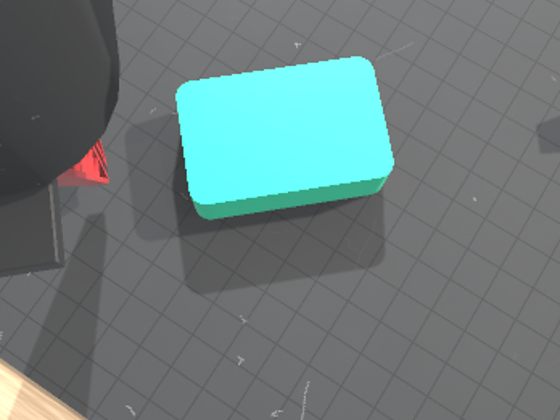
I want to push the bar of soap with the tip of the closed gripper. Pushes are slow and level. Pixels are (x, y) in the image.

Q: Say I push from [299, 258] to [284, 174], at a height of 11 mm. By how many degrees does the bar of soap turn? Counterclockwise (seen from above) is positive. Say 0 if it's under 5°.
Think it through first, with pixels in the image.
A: In the image, it goes mostly up.
The center of mass is at [282, 139].
The push's line passes through the center of mass.
Pushing up, through the center of mass, slides it with almost no turn.
Answer: 0
